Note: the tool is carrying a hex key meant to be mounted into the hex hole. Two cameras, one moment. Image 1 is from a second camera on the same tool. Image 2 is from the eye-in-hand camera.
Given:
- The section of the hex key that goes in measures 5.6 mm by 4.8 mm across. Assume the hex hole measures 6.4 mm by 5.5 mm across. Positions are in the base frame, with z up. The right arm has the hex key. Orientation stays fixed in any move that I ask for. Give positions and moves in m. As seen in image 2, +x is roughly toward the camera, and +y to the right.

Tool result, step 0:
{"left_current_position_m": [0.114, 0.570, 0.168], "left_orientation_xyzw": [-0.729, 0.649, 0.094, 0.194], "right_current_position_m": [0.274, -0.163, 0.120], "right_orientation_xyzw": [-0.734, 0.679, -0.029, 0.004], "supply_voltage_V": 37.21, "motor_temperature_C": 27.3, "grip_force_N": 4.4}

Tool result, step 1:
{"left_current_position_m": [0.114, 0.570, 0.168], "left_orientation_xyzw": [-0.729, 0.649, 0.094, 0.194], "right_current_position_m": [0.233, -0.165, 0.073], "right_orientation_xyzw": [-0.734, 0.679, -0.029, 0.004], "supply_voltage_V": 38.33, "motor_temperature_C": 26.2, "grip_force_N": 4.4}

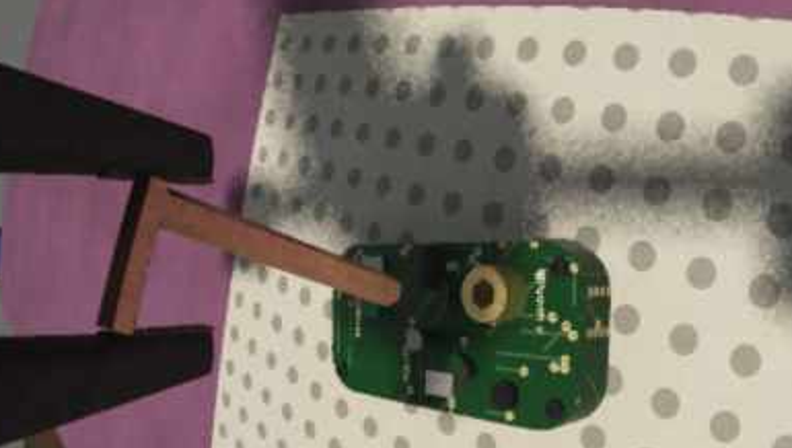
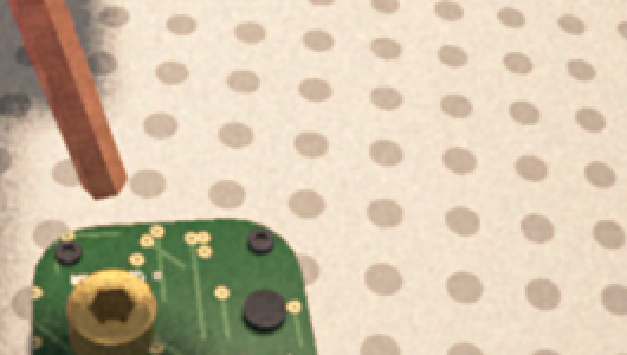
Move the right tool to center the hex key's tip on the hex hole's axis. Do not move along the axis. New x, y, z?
[0.233, -0.164, 0.073]
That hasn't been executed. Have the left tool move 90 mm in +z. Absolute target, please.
[0.114, 0.570, 0.258]
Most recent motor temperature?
26.2 C
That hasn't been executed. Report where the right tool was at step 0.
[0.274, -0.163, 0.120]
